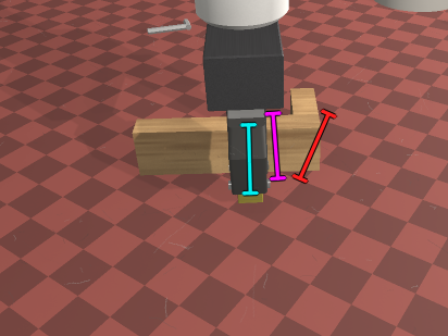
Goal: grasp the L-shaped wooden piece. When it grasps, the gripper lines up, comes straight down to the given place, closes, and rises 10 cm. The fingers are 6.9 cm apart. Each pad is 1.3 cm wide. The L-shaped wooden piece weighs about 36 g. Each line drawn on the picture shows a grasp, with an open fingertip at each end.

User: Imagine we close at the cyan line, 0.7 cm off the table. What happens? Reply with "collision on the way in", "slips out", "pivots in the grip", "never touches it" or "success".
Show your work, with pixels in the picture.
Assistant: Open fingertips: (248, 124) and (250, 193)
Way in: clear.
The fingers overlap it by 2.3 cm from their tips.
Width at the pads: 1.4 cm
Once gripped, the pads press on it head-on.
Weight: about 36 g
Center of mass: (246, 139), 0.5 cm horizontally from the middle of where it's gripped
The pads can hold that.
Answer: success
